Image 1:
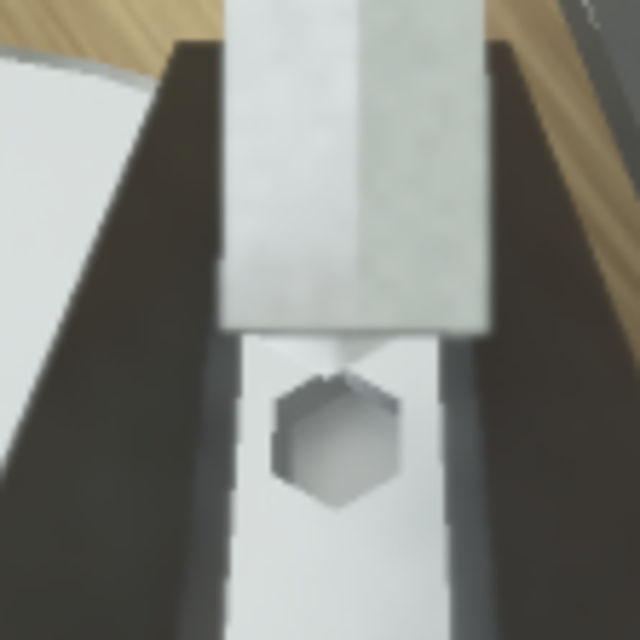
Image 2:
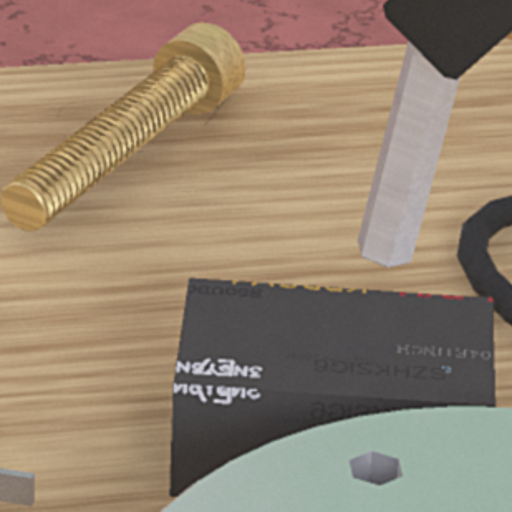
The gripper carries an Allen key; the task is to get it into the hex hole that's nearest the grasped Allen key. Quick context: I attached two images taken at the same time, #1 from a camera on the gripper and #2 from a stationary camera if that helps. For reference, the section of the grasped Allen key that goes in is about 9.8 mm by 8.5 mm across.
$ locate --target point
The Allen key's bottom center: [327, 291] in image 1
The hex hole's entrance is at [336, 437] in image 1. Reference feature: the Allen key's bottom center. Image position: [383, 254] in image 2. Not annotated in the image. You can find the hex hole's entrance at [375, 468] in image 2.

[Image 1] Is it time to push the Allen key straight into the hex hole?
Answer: No. Swing the Allen key's back end 6 degrees left and 8 degrees up in the image, pivoting on its bottom. Shift the Allen key 3 mm left and 3 mm down in the image. Then guide it straight in.
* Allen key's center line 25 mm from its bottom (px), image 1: [333, 267]
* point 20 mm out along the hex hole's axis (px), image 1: [308, 394]
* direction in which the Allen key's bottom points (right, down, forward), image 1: [0.03, 0.11, 0.99]
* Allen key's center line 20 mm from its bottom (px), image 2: [410, 149]
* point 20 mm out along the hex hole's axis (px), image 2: [383, 372]
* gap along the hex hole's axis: 41 mm
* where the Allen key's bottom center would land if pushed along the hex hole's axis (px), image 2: [367, 454]
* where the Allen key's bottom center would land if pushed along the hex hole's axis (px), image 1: [381, 396]
